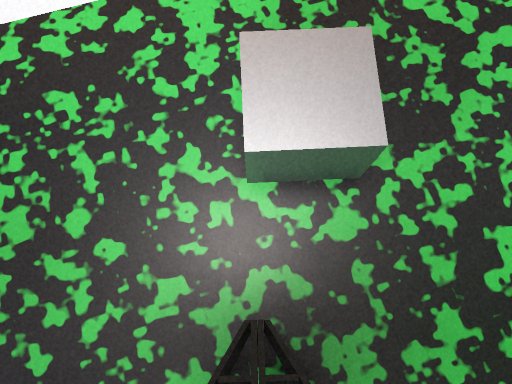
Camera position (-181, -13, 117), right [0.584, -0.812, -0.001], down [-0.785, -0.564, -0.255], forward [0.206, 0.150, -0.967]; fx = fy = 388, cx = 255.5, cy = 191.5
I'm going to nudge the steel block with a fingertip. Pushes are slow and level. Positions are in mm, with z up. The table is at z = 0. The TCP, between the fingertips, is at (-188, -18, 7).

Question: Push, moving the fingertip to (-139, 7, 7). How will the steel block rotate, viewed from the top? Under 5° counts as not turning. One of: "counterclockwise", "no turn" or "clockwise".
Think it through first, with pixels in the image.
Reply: The push goes from (257, 326) to (283, 137).
In the image, it goes mostly up.
The center of mass is at (304, 110). Projected to the push's height, it's at (301, 120).
The push's line passes left of the center of mass.
Pushing up, left of the center of mass, turns it clockwise.
Answer: clockwise

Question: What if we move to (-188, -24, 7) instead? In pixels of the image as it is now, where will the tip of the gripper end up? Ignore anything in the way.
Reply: (275, 340)

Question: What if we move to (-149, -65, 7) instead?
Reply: (480, 311)
